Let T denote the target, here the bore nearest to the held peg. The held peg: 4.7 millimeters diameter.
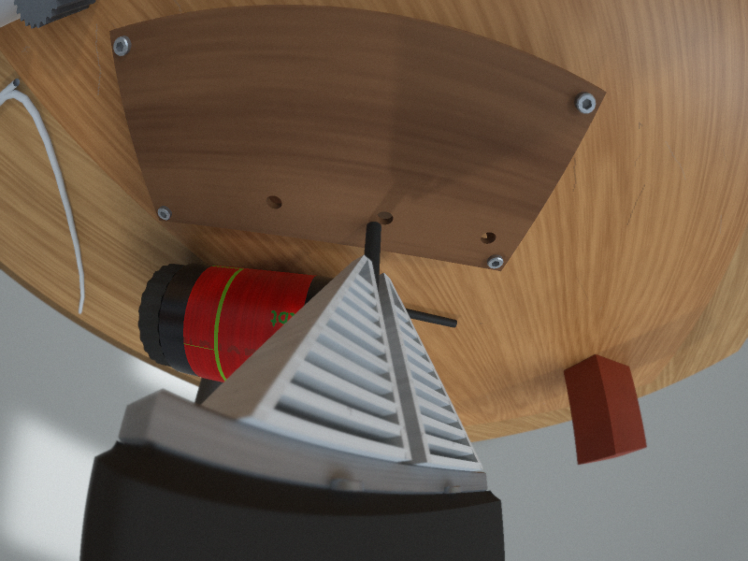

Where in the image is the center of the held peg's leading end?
(373, 226)

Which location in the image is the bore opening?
(384, 218)

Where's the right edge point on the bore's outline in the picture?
(393, 219)

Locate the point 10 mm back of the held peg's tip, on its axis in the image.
(372, 251)

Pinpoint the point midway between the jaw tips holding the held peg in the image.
(372, 270)

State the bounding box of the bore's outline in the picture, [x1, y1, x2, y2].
[376, 211, 393, 224]

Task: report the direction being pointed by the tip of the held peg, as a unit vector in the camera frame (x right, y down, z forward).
[0.05, -0.83, 0.55]

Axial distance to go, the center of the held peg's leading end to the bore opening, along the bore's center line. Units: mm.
1.4 mm

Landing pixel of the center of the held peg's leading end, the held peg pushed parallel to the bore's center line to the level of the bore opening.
(374, 223)

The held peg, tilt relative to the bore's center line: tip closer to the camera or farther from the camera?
Closer

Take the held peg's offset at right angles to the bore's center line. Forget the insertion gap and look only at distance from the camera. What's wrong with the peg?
Too far from the camera.

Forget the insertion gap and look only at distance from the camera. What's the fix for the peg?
Move it toward the camera.
